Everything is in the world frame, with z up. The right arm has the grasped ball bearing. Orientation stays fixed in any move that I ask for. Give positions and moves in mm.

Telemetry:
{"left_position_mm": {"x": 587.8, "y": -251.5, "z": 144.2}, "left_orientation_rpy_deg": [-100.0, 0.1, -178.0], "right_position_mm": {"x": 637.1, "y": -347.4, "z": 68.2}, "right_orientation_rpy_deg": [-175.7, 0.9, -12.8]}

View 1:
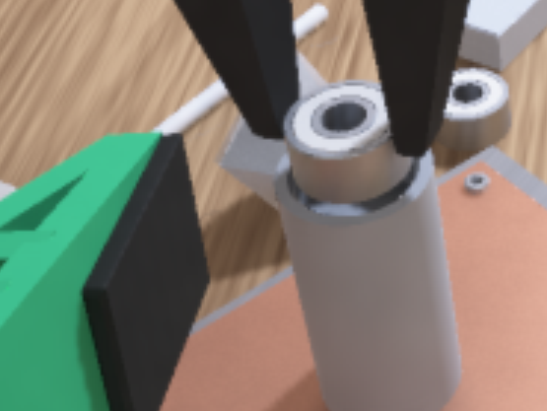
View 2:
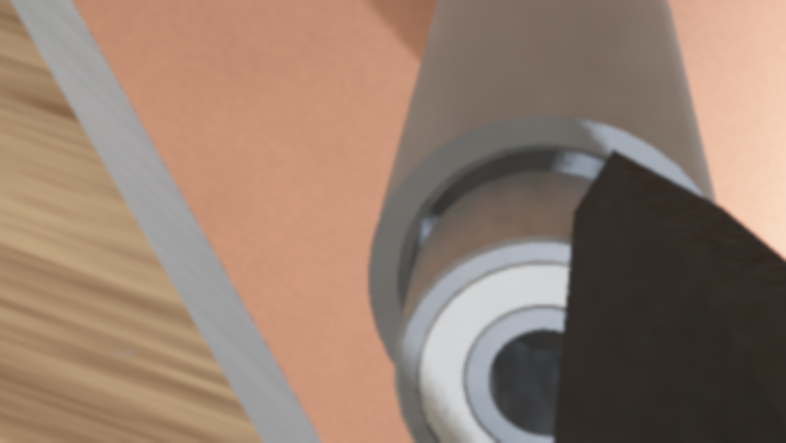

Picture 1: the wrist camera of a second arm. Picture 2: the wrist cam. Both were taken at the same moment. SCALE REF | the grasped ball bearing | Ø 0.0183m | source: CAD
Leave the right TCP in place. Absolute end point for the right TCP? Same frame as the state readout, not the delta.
{"x": 637.1, "y": -347.4, "z": 68.2}
